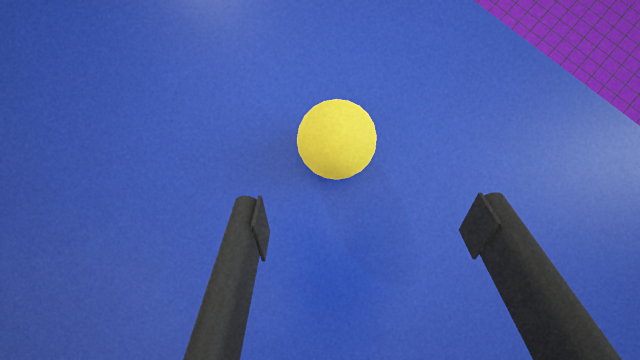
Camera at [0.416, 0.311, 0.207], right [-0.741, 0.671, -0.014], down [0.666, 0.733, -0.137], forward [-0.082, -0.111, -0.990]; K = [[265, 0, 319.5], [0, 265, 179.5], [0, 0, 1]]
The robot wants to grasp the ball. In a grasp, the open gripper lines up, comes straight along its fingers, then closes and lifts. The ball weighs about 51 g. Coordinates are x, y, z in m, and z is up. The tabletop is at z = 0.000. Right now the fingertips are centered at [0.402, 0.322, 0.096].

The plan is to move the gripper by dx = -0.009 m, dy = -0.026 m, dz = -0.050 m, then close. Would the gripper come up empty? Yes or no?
Yes
